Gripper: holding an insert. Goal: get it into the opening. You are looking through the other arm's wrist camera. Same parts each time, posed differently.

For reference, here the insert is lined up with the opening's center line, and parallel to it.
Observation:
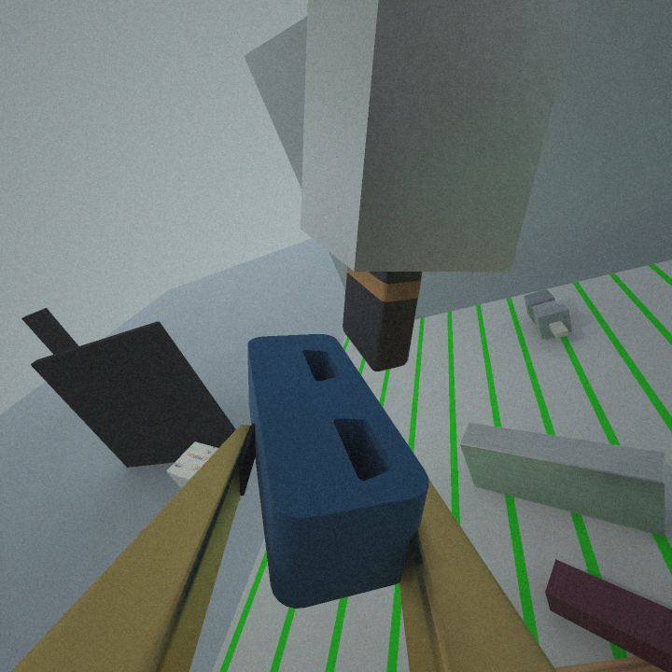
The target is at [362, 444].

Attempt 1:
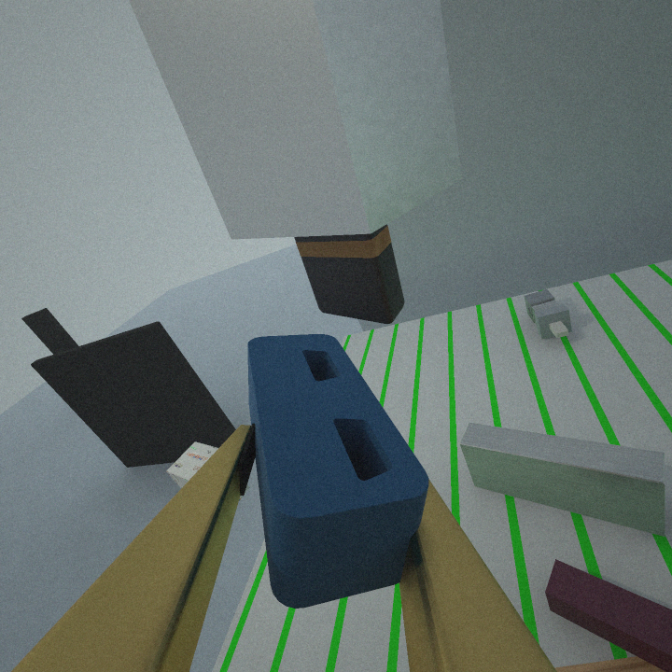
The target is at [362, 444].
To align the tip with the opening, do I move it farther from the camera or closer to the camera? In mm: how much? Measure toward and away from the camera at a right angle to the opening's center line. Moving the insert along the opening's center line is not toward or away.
closer, 4.5 mm
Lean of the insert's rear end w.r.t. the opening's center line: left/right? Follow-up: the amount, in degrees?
left, 20°
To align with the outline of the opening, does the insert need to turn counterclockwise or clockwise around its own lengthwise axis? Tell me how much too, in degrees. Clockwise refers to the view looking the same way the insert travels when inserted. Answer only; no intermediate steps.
clockwise, 29°
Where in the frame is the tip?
[363, 309]
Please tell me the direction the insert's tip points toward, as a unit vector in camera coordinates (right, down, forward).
[0.28, 0.84, 0.46]
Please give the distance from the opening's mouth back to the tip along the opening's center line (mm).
32.0 mm

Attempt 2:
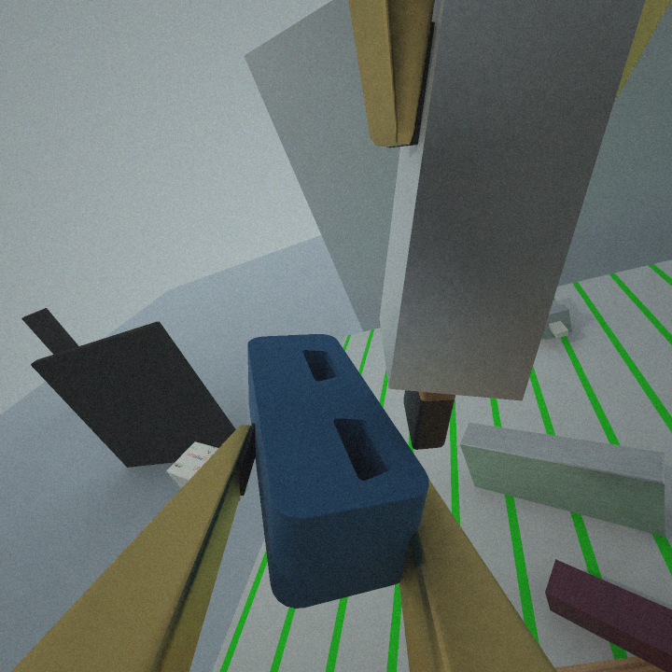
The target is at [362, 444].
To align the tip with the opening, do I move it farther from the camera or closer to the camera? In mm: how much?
closer, 12.4 mm
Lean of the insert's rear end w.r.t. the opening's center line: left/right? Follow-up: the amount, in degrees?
0°
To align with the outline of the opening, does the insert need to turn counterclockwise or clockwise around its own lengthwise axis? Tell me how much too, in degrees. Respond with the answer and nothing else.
counterclockwise, 19°
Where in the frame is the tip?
[422, 424]
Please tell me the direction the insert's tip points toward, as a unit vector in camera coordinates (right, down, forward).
[-0.07, 0.92, 0.38]
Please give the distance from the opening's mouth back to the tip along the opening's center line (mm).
0.2 mm

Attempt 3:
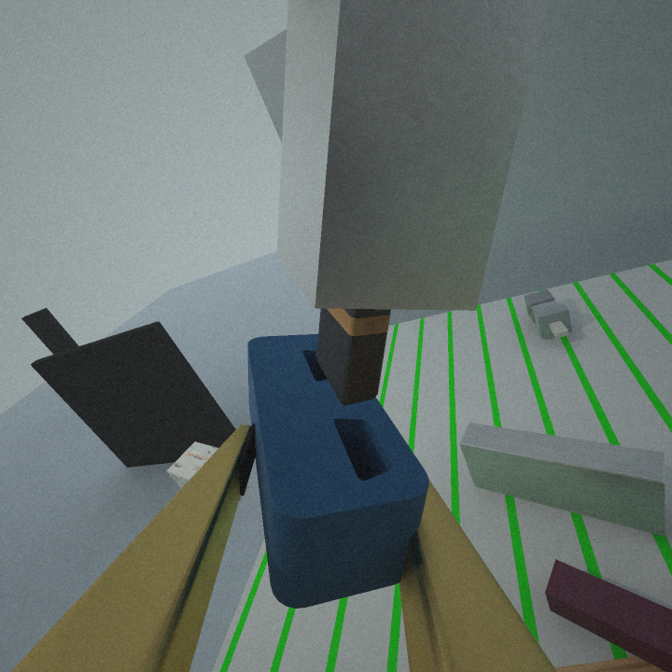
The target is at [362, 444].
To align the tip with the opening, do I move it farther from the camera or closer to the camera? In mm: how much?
farther, 3.9 mm
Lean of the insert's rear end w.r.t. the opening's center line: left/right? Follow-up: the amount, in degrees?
right, 1°
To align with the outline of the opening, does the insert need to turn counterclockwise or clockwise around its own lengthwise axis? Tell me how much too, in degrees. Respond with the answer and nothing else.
0°
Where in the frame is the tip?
[345, 379]
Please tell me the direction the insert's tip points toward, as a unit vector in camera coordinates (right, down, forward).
[-0.10, 0.94, 0.34]
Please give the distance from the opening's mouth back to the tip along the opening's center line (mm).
19.2 mm

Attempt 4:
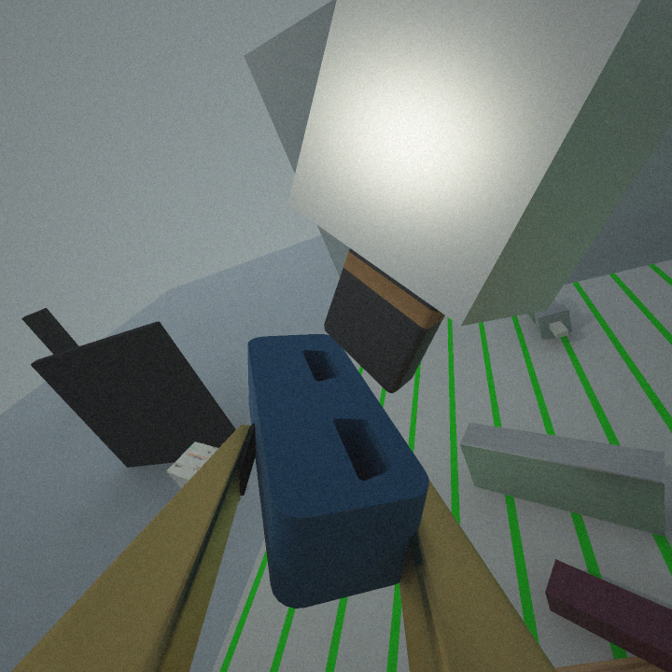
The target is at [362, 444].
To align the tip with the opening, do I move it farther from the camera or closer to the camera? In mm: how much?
farther, 6.9 mm
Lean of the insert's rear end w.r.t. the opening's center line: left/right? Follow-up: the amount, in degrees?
right, 14°
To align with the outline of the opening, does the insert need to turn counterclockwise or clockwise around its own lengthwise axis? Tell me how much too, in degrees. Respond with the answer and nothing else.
clockwise, 24°
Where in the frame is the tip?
[367, 355]
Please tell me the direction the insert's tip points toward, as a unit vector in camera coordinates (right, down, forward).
[-0.30, 0.82, 0.48]
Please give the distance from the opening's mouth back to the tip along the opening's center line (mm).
26.6 mm

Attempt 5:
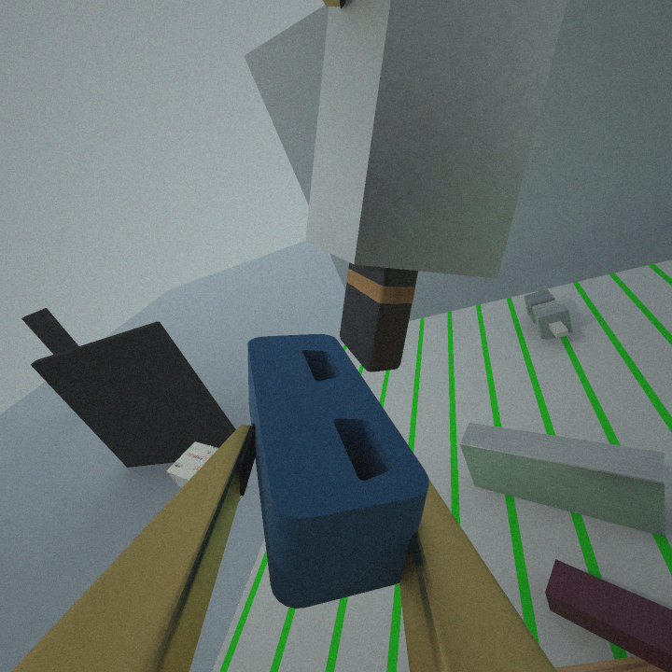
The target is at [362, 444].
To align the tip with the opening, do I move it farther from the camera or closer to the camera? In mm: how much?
closer, 2.4 mm
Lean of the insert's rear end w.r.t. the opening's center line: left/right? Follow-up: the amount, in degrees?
right, 2°
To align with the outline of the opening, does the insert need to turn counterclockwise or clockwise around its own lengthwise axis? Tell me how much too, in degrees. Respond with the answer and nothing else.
counterclockwise, 1°
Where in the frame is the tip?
[368, 353]
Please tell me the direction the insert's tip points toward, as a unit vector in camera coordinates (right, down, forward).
[-0.13, 0.95, 0.28]
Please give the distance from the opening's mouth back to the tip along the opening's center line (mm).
22.6 mm

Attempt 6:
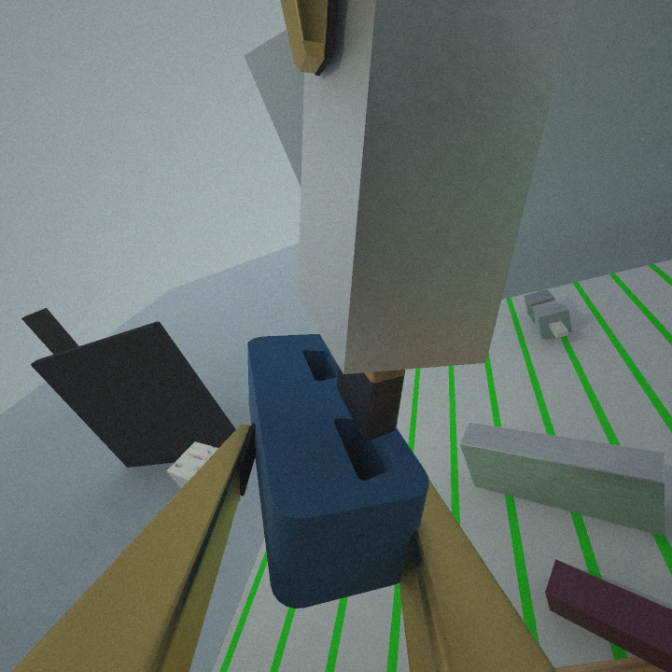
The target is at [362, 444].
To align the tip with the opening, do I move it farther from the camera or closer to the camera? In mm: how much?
closer, 0.2 mm
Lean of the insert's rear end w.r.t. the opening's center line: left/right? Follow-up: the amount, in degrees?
0°
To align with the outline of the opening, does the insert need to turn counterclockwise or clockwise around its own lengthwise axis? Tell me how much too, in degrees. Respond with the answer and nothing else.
0°
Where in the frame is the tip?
[365, 410]
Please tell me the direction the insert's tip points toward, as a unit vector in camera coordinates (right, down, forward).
[-0.07, 0.92, 0.38]
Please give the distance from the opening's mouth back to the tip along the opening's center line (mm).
9.4 mm

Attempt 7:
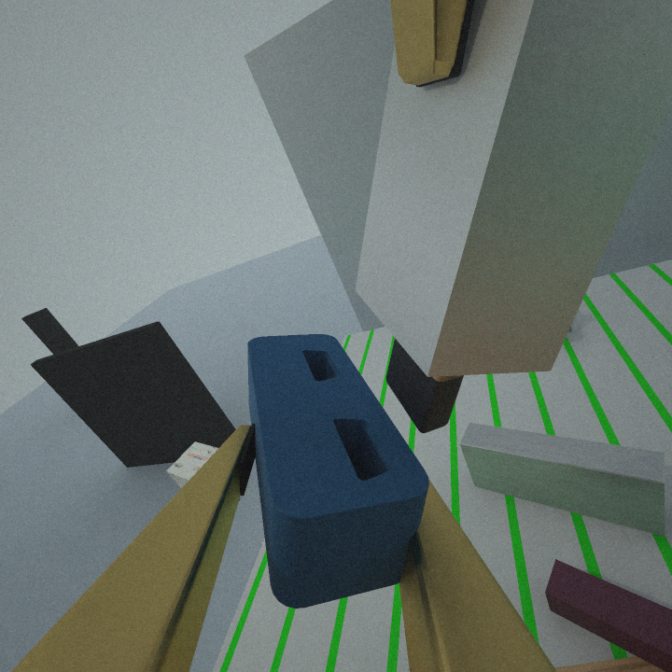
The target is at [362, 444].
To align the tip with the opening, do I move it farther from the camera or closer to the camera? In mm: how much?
closer, 7.4 mm
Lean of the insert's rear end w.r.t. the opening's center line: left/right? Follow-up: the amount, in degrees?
right, 4°
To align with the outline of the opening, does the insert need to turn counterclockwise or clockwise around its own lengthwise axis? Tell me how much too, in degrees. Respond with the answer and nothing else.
0°
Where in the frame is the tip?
[415, 403]
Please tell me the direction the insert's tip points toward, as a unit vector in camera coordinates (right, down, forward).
[-0.13, 0.89, 0.44]
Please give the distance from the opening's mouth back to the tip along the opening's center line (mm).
9.1 mm
